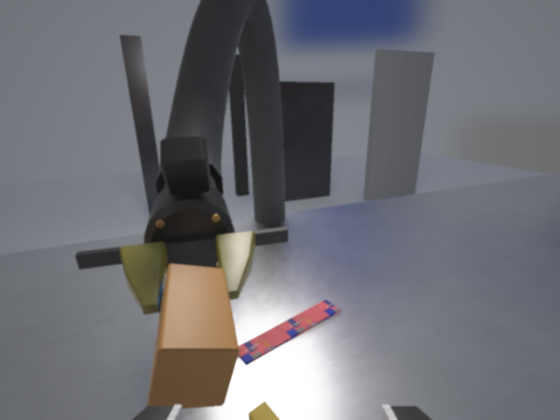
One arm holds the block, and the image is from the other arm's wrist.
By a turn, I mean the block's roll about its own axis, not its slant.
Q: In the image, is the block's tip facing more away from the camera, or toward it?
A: toward
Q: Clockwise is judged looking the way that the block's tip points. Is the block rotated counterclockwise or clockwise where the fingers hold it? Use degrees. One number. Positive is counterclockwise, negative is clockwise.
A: 16
